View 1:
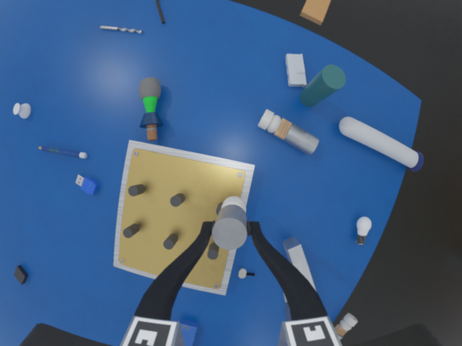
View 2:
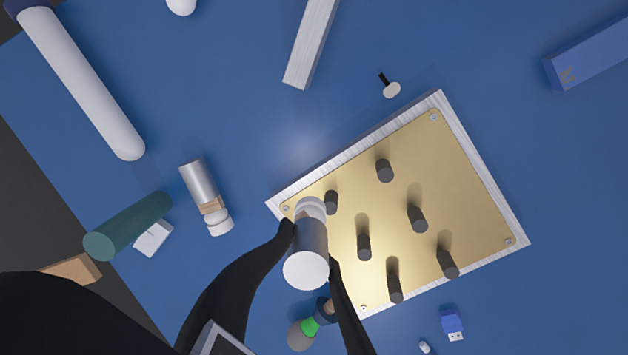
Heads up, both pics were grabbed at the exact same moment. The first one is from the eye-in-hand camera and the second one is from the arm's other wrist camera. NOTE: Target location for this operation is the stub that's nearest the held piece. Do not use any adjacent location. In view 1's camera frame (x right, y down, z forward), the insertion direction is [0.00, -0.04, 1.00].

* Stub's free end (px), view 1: x=221, y=211
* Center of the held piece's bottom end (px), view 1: x=234, y=207
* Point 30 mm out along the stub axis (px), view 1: x=220, y=218
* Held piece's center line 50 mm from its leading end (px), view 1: x=230, y=226
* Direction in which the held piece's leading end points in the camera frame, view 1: [0.06, -0.11, 0.99]
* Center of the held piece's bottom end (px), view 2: x=310, y=210
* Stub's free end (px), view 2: x=329, y=208
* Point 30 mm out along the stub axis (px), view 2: x=326, y=230
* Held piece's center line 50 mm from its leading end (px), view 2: x=307, y=252
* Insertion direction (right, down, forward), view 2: [0.12, -0.34, 0.93]
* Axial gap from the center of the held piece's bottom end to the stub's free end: 11 mm
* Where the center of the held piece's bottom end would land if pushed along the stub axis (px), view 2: x=312, y=203
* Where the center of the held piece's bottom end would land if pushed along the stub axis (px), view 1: x=233, y=205
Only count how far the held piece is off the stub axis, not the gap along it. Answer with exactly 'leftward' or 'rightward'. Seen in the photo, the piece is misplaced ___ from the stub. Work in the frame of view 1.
rightward
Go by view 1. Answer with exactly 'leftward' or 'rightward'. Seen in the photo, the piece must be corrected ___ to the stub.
leftward
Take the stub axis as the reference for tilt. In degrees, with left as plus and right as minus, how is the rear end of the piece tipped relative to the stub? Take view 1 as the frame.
+3°
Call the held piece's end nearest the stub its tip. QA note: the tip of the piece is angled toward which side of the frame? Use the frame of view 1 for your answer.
Right
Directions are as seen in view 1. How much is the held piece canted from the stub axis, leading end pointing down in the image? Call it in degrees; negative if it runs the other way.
-4
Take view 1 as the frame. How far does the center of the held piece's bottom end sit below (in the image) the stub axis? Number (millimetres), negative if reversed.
-6
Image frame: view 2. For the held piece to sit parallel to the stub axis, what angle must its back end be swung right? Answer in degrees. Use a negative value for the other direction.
-5
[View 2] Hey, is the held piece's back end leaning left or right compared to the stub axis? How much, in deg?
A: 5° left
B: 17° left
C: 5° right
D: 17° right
C
